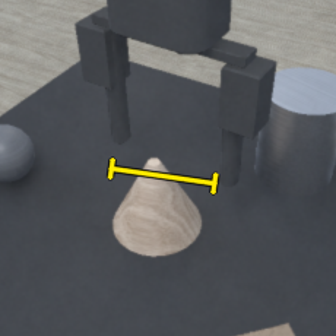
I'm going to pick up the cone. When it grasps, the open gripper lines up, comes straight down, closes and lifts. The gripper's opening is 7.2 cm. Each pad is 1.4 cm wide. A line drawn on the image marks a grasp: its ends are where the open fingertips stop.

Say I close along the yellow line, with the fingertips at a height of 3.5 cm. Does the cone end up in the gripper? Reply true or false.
false
